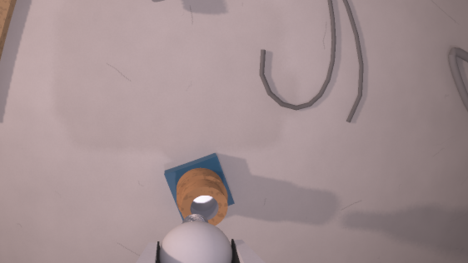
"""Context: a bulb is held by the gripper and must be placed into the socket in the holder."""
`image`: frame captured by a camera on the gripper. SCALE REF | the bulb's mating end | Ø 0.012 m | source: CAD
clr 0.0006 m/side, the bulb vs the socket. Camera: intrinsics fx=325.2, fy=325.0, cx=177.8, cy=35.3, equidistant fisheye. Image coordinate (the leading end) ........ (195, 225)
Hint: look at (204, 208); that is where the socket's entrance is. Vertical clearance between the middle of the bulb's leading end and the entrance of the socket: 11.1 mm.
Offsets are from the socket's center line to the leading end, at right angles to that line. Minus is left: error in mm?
-5.5 mm
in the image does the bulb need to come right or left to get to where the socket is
right
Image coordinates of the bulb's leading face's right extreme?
(208, 222)
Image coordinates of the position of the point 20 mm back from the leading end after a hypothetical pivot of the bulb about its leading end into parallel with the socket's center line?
(198, 245)
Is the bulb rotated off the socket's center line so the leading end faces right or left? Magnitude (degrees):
3° right
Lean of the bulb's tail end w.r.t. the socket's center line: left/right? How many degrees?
3° left
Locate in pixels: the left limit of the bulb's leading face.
(182, 227)
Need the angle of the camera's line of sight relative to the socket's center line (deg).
22
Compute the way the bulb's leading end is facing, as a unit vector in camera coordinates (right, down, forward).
[0.04, 0.15, 0.99]
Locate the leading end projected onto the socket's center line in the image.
(206, 217)
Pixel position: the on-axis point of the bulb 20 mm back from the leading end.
(195, 246)
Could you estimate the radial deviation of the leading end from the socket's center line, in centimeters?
0.61
